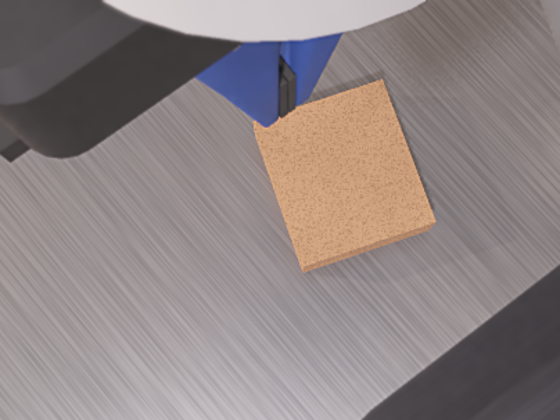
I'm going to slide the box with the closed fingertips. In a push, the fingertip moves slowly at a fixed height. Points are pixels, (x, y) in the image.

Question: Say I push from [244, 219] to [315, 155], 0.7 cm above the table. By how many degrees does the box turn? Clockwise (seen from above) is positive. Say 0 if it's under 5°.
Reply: 27
